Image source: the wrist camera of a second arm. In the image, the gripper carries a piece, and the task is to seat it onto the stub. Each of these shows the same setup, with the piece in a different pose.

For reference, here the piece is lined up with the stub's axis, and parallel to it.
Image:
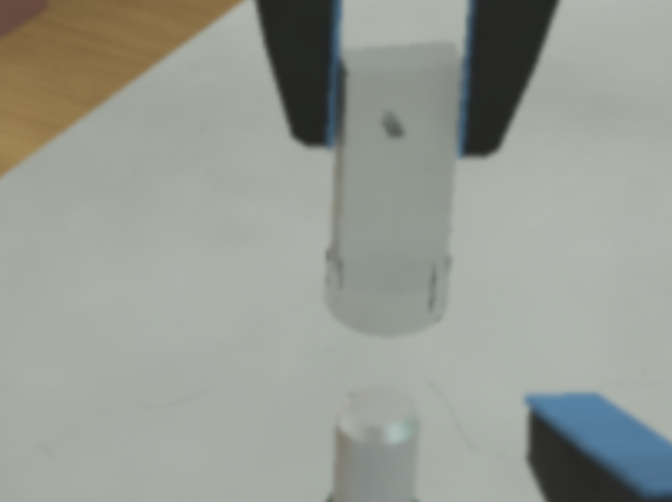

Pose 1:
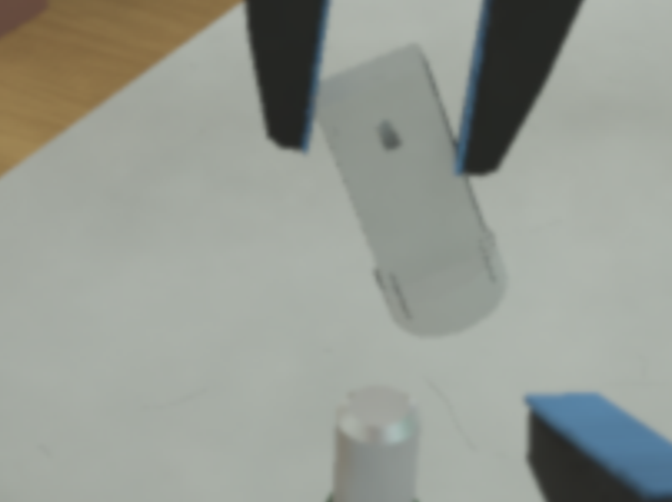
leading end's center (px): x=448, y=292
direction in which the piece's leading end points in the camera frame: [0.26, 0.82, 0.52]

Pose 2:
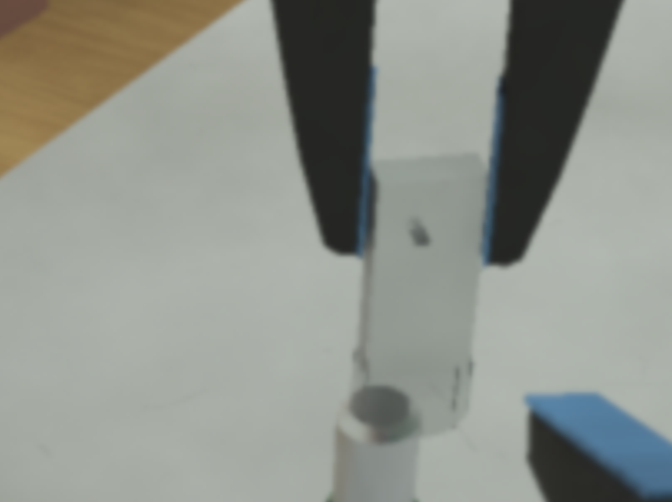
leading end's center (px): x=409, y=400
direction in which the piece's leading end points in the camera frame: [-0.09, 0.91, 0.40]

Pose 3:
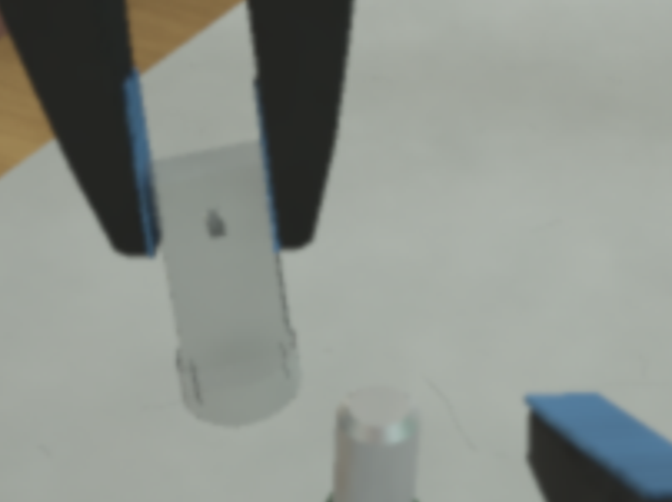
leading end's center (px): x=242, y=386
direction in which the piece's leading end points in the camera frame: [0.06, 0.89, 0.45]

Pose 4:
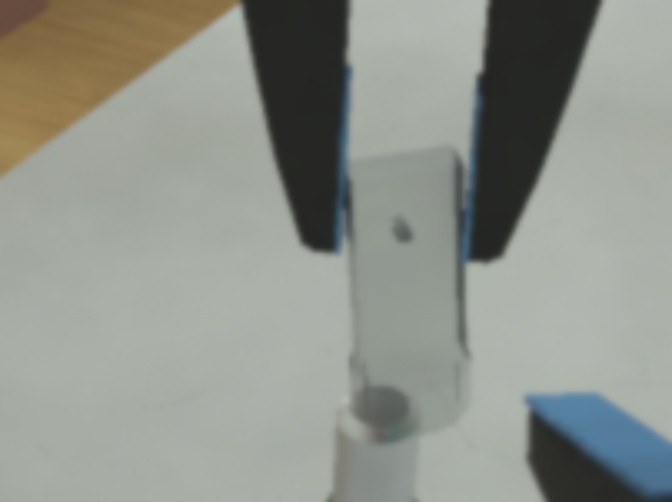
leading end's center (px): x=411, y=399
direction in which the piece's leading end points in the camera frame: [0.01, 0.92, 0.39]

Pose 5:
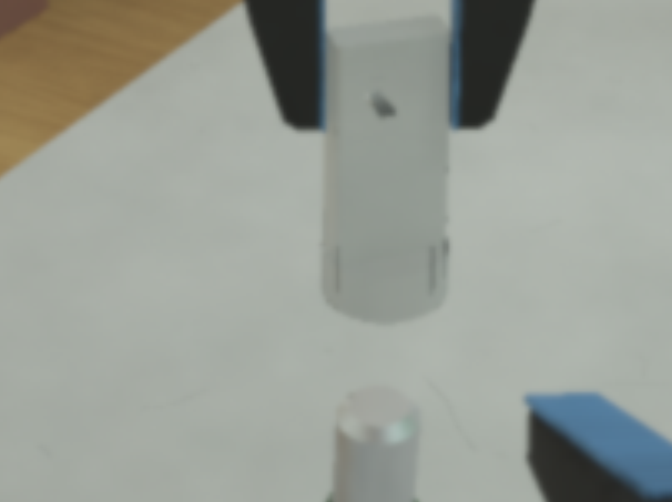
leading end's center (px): x=384, y=288
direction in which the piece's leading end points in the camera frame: [-0.04, 0.93, 0.37]

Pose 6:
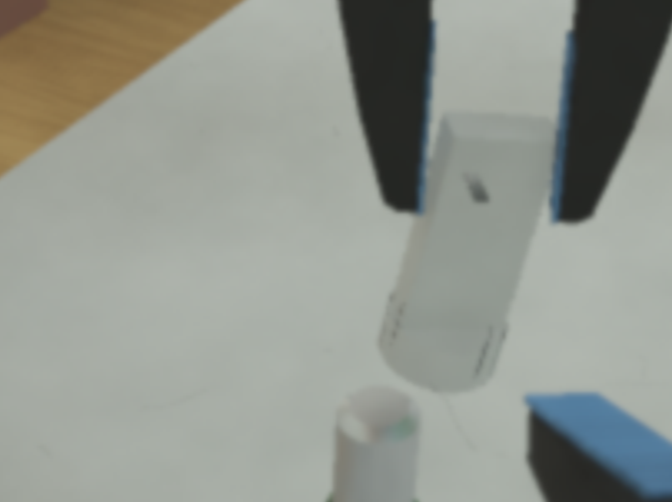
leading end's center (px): x=436, y=352
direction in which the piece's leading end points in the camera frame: [-0.24, 0.87, 0.42]

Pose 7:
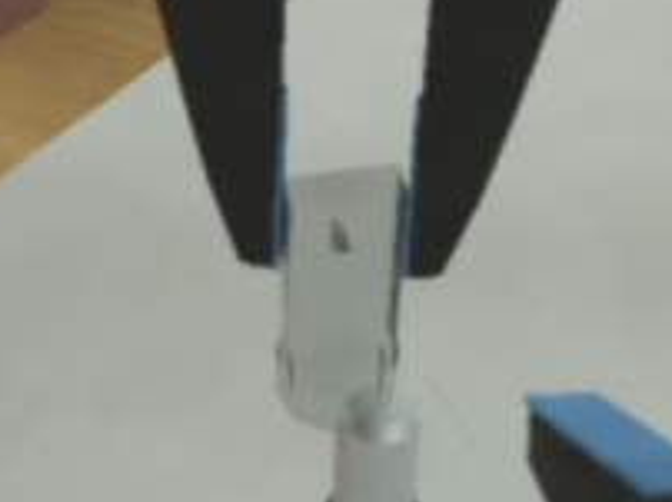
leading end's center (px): x=336, y=382
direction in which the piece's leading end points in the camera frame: [-0.08, 0.80, 0.59]
